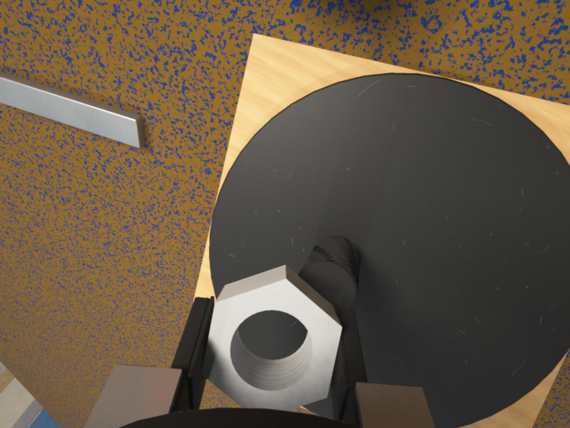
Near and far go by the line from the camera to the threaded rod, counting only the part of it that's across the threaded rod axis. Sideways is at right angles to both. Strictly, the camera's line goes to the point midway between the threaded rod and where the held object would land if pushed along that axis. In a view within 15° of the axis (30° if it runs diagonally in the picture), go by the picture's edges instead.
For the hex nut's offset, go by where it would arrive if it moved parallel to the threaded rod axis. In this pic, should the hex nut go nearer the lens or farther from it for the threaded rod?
Nearer
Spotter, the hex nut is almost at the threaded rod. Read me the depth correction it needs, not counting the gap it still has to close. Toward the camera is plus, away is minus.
+12.6 mm
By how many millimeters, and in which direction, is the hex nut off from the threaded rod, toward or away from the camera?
12.6 mm away from the camera
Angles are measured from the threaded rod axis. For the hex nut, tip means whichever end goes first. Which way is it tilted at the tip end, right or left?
left
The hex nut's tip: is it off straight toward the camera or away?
Away, by 10°.
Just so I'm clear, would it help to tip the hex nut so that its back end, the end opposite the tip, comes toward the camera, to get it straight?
No
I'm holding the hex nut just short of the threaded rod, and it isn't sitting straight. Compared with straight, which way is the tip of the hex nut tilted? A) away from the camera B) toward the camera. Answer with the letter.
A
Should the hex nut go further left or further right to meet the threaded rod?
right
